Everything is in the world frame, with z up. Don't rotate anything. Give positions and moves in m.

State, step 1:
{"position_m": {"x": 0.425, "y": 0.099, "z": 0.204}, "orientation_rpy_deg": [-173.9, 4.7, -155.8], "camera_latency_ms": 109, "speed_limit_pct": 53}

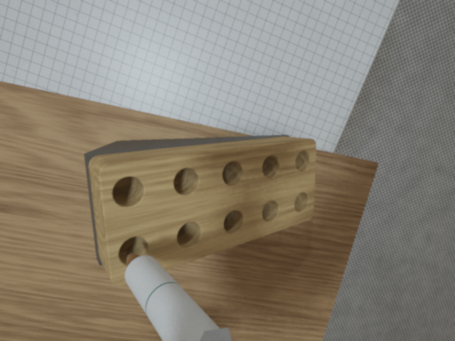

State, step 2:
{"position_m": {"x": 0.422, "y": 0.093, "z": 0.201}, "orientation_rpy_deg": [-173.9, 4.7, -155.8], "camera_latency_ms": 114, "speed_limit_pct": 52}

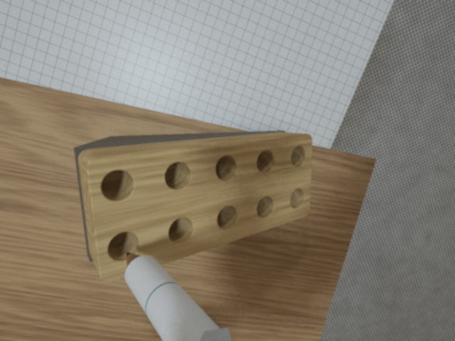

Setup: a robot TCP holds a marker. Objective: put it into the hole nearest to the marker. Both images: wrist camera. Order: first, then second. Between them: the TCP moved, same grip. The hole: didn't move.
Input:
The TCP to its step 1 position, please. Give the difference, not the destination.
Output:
{"x": 0.003, "y": 0.006, "z": 0.003}

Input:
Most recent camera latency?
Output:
114 ms
